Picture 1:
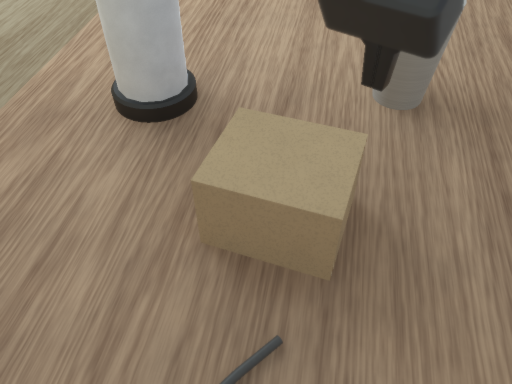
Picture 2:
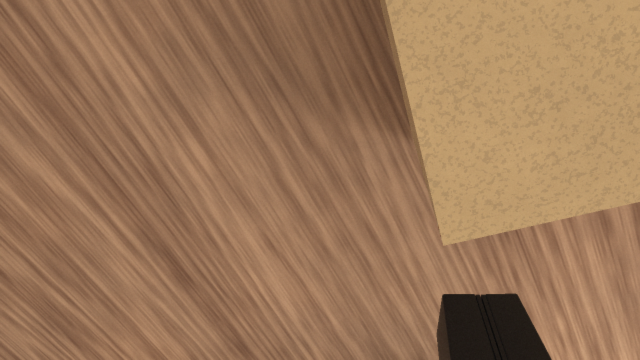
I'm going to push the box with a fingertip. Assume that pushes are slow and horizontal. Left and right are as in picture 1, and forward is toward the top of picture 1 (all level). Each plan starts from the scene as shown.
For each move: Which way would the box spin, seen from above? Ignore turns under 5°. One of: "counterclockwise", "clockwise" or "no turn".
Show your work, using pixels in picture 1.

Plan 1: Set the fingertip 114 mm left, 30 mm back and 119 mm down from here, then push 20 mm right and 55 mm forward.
Center of mass: [282, 189]
Path: [194, 250] to [225, 196]
Looking along the push, its line passes 46 mm left of the center of mass.
Pushing on the left turns it clockwise.
Answer: clockwise

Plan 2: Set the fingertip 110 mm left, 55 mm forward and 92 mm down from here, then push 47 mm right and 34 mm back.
Center of mass: [282, 189]
Path: [205, 146] to [263, 174]
Looking along the push, its line passes 2 mm right of the center of mass.
That leaves almost no lever to turn it.
Answer: no turn

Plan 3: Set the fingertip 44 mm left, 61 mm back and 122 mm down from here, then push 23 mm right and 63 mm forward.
Center of mass: [282, 189]
Path: [293, 289] to [318, 218]
Looking along the push, its line passes 30 mm right of the center of mass.
Pushing on the right turns it counterclockwise.
Answer: counterclockwise
